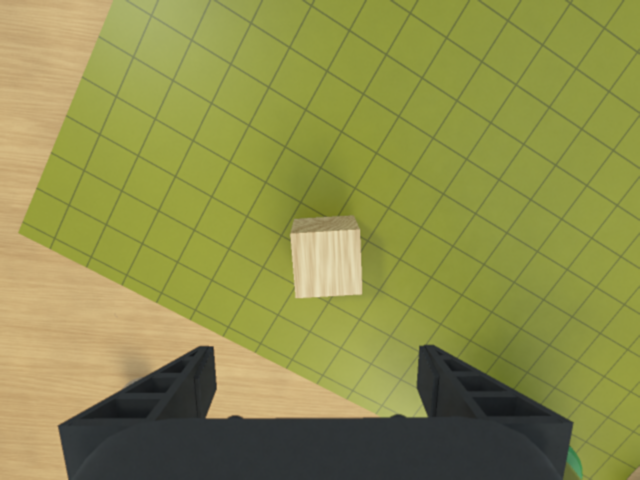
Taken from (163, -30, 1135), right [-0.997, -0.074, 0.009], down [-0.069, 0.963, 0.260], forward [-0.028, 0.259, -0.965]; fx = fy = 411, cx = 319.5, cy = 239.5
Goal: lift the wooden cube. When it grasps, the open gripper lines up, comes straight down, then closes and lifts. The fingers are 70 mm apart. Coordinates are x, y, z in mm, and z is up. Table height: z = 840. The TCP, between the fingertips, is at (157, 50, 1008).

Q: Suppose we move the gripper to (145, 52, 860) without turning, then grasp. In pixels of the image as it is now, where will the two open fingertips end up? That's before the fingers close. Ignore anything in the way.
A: (284, 252) and (384, 252)

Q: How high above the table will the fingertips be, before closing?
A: 20 mm

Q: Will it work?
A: Yes

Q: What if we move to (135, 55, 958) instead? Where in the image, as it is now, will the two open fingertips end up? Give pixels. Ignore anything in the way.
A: (287, 320) and (436, 320)

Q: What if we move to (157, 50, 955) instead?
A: (242, 303) and (390, 303)
